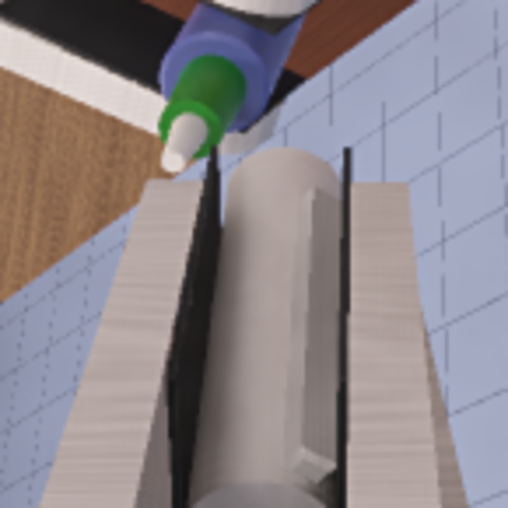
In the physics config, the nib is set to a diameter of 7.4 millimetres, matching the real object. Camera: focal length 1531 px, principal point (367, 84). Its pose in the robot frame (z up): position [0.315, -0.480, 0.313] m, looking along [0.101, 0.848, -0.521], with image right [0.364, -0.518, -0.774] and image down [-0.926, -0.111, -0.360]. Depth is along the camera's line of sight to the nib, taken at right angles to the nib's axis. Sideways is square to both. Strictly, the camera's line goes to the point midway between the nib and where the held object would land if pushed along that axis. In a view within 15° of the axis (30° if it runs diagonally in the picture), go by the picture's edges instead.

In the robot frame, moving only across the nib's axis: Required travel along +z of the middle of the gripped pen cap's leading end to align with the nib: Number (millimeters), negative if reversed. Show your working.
Move right ≈ -10.9 mm, along [-0.04, -0.47, -0.88]
Move farther from the camera ≈ 4.5 mm, along [-0.85, 0.48, -0.21]
z: -10.9 × -0.88 + 4.5 × -0.21 = 8.6 mm
Answer: 8.6
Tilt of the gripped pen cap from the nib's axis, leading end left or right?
Left
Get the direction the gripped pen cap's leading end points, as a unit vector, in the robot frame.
[0.59, 0.77, -0.24]
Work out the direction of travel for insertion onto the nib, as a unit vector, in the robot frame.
[0.52, 0.74, -0.42]
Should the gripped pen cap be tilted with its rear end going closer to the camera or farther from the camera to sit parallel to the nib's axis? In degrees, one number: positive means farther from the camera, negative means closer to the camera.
-5
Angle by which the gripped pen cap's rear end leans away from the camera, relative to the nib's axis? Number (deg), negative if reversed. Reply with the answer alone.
5
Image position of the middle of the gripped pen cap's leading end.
(285, 192)
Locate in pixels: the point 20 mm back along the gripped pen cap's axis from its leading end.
(274, 339)
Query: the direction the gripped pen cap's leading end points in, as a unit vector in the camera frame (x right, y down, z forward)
[0.00, -0.55, 0.84]
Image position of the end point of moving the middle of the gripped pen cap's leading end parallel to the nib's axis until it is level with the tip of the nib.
(292, 171)
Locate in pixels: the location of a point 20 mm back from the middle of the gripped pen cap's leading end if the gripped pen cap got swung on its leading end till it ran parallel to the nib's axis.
(242, 308)
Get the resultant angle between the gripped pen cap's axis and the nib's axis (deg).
11
